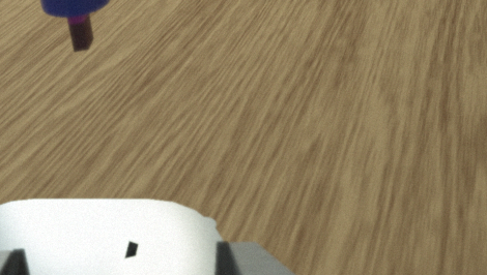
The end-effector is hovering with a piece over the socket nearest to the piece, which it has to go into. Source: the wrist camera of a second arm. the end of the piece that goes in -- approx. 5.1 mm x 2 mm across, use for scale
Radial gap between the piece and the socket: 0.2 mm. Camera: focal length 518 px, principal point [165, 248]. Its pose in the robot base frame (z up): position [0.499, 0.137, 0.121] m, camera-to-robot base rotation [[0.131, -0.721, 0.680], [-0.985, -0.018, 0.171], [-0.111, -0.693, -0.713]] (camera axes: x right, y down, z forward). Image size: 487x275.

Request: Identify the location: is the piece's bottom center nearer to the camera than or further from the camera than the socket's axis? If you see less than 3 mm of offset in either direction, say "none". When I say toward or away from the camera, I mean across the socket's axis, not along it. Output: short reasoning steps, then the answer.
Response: Bottom at [84, 44], socket at [132, 249]
Gap along the axis ≈ 45.3 mm
Pushed straight in, it lands at [131, 250]
Its miss has a component of 0.3 px nearer to the camera
Scale that way ≈ 3.29 px/mm
Offset = 0.3 / 3.29 = 0.1 mm
Answer: none

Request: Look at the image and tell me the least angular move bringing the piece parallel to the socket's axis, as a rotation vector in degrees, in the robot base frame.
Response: [-2, 0, 0]

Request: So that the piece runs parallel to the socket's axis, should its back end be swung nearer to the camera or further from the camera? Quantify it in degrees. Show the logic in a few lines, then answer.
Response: If it were straight, the piece would be seen about 67° from end-on
It's seen about 67° from end-on
Its back end leans 67 - 67 = 0°
Answer: 0°

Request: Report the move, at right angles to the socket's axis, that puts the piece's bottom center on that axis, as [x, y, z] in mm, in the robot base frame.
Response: [0.1, 0.0, 0.0]
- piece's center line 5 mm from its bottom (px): [78, 11]
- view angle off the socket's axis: 45°
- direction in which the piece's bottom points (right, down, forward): [0.07, 0.69, 0.72]
